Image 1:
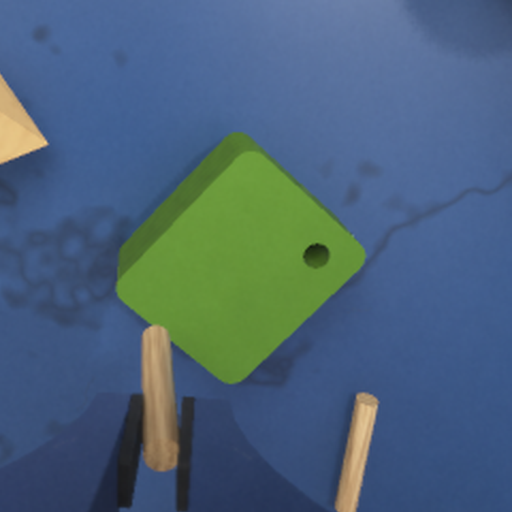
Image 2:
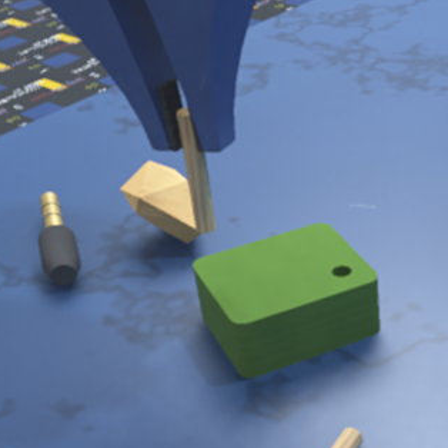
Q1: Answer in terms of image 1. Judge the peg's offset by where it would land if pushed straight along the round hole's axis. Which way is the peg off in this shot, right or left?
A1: It's off to the left.
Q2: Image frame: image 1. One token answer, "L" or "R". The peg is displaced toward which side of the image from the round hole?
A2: L
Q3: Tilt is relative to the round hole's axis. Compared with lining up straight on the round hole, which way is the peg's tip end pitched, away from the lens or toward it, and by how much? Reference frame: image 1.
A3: Away from the lens, 2°
